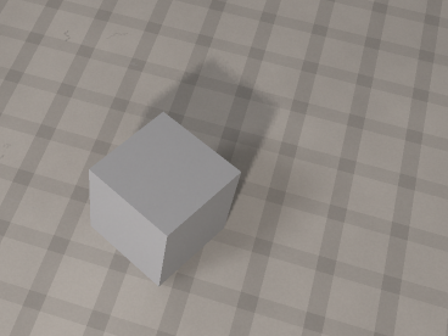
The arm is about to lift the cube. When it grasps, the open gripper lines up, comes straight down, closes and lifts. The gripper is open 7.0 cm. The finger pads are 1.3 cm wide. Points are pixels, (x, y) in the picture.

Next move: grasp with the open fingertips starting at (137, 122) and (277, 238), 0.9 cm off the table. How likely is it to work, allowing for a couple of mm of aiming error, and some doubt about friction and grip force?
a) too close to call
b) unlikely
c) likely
a
